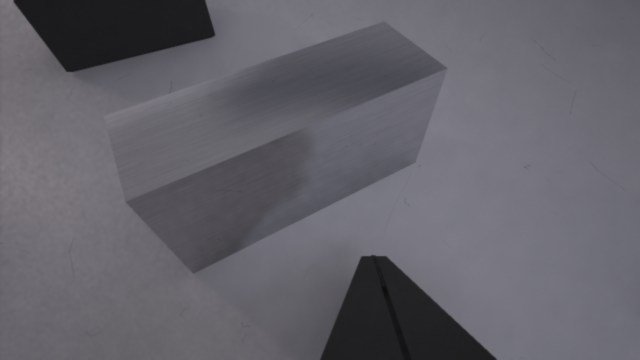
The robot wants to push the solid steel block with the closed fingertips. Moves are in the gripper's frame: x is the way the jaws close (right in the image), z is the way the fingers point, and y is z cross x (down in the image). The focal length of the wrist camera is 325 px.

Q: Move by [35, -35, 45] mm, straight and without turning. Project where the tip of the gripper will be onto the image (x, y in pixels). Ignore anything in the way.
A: [429, 155]

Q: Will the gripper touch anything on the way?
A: No.

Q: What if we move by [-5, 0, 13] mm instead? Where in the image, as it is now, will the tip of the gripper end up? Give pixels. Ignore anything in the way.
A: [359, 246]

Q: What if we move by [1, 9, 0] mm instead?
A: [373, 279]
